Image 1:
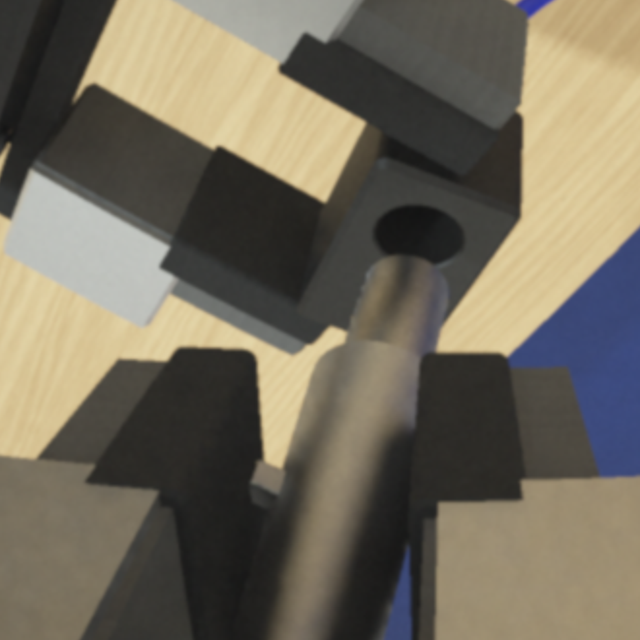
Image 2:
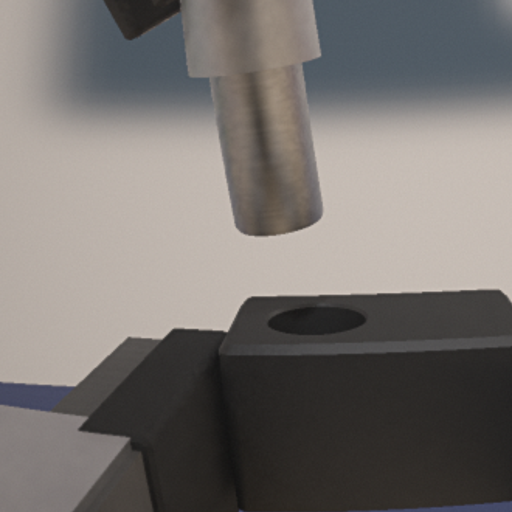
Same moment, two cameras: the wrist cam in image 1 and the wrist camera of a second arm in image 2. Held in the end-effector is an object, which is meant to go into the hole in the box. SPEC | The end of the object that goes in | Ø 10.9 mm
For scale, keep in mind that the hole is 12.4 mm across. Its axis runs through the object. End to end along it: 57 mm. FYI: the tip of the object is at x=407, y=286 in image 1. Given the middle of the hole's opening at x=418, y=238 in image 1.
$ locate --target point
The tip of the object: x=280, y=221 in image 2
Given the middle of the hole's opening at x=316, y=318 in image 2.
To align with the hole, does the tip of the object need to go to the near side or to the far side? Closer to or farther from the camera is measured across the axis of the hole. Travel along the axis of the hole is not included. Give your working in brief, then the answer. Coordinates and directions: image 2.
Image 2: leading end at x=280, y=221, hole at x=316, y=318
Image 1: leading end at x=407, y=286, hole at x=418, y=238
Let g be the gap along the axis, d the offset away from image 2's camera, and s the offset to the right in image 2
s ≈ -3.9 mm
In image 2 it looks 11.7 mm out along the axis: 0.95 g + 0.31 d + 0.01 s = 11.7
In image 1 it looks -0.6 mm across the axis (right is positive): 0.98 d - 0.22 s = -0.6
Solving: g = 12.8 mm, d = -1.5 mm
Answer: far side
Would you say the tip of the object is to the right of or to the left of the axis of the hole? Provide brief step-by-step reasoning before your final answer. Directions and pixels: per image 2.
Leading end at x=280, y=221, hole at x=316, y=318
Gap along the axis ≈ 12.8 mm
Pushed straight in, it lands at x=285, y=323
Its miss has a component of 31.0 px left
Scale that way ≈ 8.0 px/mm
Offset = 31.0 / 8.0 = 3.9 mm
Answer: left
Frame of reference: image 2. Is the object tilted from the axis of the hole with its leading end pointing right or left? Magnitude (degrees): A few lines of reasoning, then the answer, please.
Leading end at x=280, y=221
20 mm back along its center line: x=253, y=55
If it were straight, that would be at x=275, y=52
The difference has a component of 21.1 px left
At about 8.53 px/mm, that's 21.1 / 8.53 = 2.5 mm
Its back end leans asin(2.5 / 20) = 7° that way, so its leading end points right
Answer: 7° right
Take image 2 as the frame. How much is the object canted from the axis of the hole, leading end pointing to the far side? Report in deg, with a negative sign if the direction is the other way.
7
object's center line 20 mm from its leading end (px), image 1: x=376, y=397
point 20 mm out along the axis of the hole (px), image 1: x=403, y=350
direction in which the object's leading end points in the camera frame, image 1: [0.14, -0.48, 0.87]
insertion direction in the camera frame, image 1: [0.07, -0.62, 0.79]
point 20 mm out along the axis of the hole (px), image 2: x=309, y=159
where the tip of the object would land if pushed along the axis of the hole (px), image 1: x=417, y=217
